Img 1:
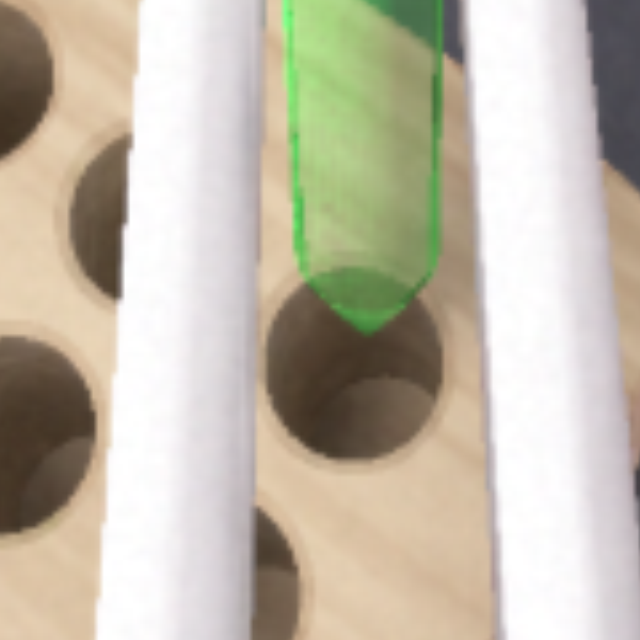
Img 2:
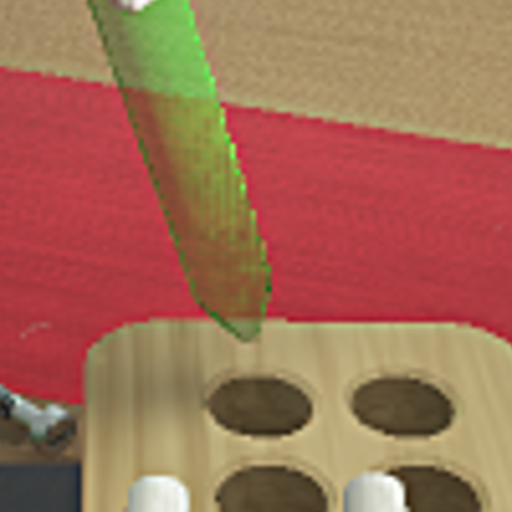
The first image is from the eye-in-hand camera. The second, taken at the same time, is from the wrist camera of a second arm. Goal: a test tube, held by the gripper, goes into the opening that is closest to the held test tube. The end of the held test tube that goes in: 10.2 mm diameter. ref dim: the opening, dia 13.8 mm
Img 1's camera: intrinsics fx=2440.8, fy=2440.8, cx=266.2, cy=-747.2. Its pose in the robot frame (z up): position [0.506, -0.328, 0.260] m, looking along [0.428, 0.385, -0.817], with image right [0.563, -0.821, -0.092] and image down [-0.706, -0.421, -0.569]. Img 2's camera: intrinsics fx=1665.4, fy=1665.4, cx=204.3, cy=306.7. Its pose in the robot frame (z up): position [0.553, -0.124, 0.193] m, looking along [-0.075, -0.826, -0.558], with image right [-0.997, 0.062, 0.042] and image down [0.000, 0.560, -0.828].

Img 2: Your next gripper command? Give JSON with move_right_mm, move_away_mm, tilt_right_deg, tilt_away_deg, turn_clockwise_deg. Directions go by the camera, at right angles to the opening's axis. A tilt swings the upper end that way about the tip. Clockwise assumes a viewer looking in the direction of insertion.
{"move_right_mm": 2.0, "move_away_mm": -0.5, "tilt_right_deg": 16, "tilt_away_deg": 11, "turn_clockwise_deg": 0}
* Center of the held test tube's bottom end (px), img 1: [367, 315]
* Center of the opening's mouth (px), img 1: [352, 360]
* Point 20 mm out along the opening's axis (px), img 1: [333, 302]
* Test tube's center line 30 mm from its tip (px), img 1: [363, 63]
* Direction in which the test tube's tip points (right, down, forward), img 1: [0.03, 0.81, 0.59]
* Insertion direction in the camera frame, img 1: [0.09, 0.57, 0.82]
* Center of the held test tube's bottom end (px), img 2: [249, 336]
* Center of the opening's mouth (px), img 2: [260, 400]
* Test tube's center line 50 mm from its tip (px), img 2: [143, 16]
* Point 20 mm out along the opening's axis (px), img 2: [270, 272]
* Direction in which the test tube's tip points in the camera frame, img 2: [0.25, 0.70, 0.66]
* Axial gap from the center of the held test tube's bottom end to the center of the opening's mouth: 9.7 mm
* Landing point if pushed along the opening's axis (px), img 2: [245, 396]
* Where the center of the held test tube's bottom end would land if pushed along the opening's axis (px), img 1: [375, 343]
